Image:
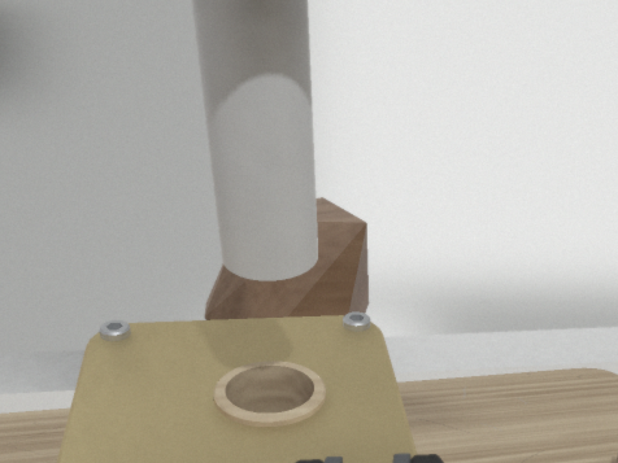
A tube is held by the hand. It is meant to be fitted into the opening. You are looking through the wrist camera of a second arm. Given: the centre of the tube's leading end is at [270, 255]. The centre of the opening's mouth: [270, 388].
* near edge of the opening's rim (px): [271, 413]
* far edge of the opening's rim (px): [269, 365]
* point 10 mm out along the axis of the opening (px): [268, 343]
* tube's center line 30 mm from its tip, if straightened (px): [262, 73]
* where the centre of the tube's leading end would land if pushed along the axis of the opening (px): [276, 401]

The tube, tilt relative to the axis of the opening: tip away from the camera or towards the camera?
away

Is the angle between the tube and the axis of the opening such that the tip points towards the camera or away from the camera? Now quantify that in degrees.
away, 6°

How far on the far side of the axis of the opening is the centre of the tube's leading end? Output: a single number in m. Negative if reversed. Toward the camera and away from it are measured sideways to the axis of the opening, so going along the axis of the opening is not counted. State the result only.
-0.0046

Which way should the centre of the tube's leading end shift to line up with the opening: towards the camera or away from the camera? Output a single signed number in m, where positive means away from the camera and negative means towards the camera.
+0.0046

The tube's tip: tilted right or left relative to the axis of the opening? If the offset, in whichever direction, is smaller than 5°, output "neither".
neither

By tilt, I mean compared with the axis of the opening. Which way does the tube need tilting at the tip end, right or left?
Left
